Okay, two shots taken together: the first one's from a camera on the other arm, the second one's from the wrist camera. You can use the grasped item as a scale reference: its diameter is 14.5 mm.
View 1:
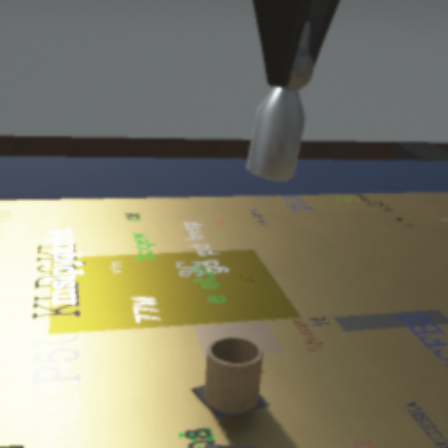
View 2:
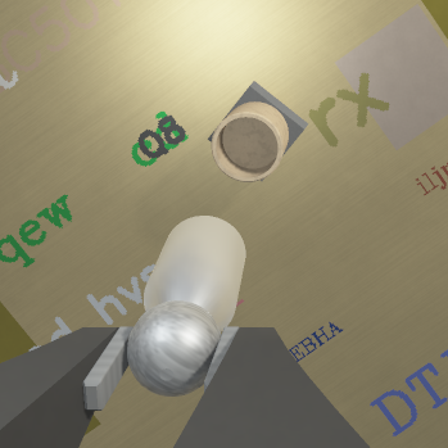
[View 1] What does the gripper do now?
Tilt the grasped item's tail end 6° to the left, pivoting on its leading end. Shift the grasped item 6 mm to the left and 1 mm further from the camera. Then guide it straight in.
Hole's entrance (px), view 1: (235, 350)
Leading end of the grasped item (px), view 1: (269, 172)
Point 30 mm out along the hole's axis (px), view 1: (242, 270)
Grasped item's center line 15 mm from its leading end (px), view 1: (279, 124)
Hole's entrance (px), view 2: (247, 147)
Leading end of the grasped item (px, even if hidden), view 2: (205, 251)
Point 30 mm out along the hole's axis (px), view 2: (228, 175)
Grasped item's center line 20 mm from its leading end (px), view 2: (188, 307)
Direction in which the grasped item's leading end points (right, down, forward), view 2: [-0.05, -0.28, 0.96]
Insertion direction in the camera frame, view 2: [0.00, -0.19, 0.98]
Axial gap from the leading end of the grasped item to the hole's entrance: 64 mm
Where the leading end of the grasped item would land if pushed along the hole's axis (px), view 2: (251, 169)
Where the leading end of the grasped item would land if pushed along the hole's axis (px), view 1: (252, 353)
